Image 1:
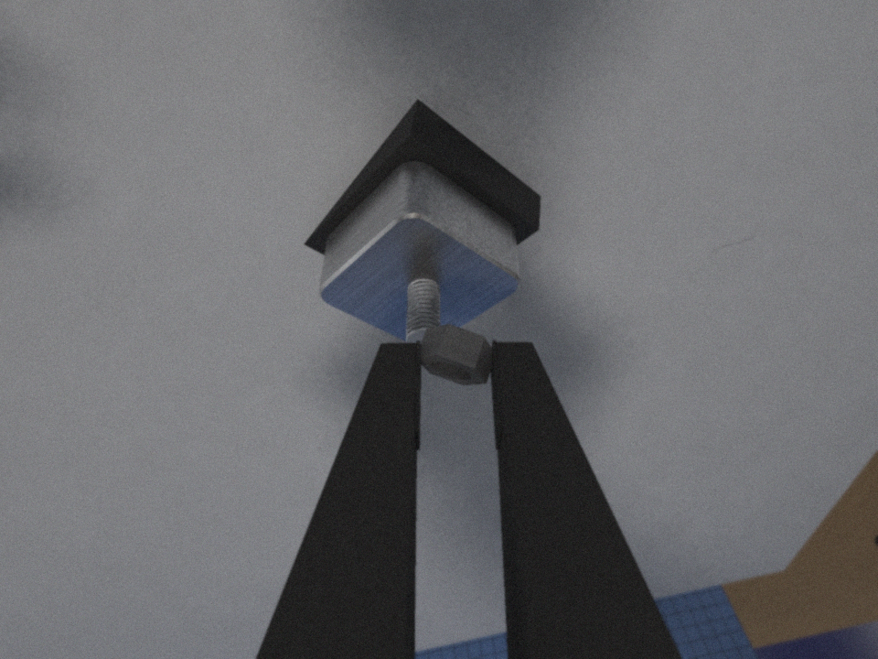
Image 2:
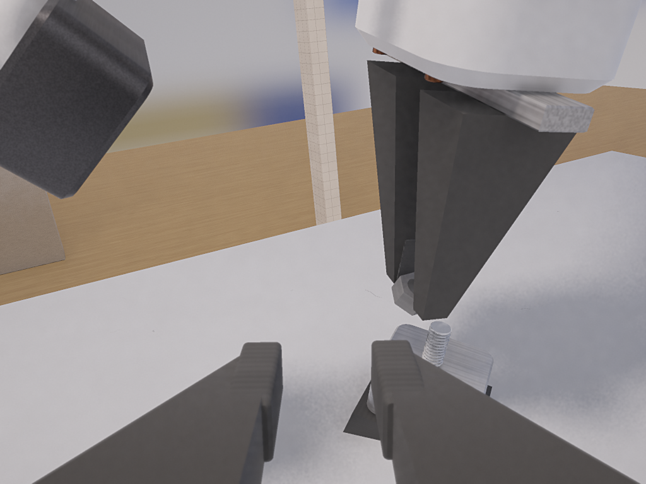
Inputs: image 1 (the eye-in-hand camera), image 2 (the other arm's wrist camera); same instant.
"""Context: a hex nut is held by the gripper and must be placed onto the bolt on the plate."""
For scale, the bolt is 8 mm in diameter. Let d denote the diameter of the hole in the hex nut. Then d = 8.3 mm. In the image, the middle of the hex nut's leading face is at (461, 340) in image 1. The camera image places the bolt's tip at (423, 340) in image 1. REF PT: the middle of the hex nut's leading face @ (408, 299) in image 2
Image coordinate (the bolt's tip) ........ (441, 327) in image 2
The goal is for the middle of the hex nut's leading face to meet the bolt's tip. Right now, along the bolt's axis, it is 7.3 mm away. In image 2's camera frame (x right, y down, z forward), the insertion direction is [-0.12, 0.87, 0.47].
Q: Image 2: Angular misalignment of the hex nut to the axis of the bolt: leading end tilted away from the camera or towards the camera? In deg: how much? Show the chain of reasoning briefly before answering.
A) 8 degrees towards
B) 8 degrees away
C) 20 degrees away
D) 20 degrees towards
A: Leading end at (408, 299)
10 mm back along its center line: (422, 282)
If it were straight, that would be at (413, 275)
The difference has a component of 2.0 px towards the camera
At about 1.43 px/mm, that's 2.0 / 1.43 = 1.4 mm
Its tail end leans asin(1.4 / 10) = 8° that way, so its leading end points away from the camera
Answer: B
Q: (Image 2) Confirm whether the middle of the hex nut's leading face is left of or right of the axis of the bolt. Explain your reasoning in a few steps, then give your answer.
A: Leading end at (408, 299), bolt at (441, 327)
Gap along the axis ≈ 7.3 mm
Pushed straight on, it lands at (404, 316)
Its miss has a component of 38.2 px left
Scale that way ≈ 2.84 px/mm
Offset = 38.2 / 2.84 = 13.5 mm
Answer: Left
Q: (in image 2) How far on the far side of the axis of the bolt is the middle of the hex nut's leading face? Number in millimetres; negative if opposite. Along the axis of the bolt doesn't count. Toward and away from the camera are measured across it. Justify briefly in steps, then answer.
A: Image 2: leading end at (408, 299), bolt at (441, 327)
Image 1: leading end at (461, 340), bolt at (423, 340)
Let g be the gap along the axis, d the offset away from image 2's camera, and s the offset to the right in image 2
s ≈ -13.4 mm
In image 2 it looks 6.0 mm out along the axis: 0.83 g + 0.55 d + 0.02 s = 6.0
In image 1 it looks 7.7 mm across the axis (right is positive): 0.84 d - 0.54 s = 7.7
Solving: g = 7.2 mm, d = 0.6 mm
Answer: 0.6
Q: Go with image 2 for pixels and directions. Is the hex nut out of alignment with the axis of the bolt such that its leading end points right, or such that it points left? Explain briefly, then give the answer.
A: Leading end at (408, 299)
10 mm back along its center line: (422, 282)
If it were straight, that would be at (413, 275)
The difference has a component of 10.6 px right
At about 2.94 px/mm, that's 10.6 / 2.94 = 3.6 mm
Its tail end leans asin(3.6 / 10) = 21° that way, so its leading end points left
Answer: Left
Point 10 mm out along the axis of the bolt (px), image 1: (422, 379)
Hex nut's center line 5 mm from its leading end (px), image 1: (453, 362)
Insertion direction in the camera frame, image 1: [0.00, -0.81, 0.58]
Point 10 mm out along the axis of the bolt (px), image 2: (447, 303)
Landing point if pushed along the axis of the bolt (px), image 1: (460, 311)
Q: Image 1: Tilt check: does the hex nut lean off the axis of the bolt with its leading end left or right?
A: Right
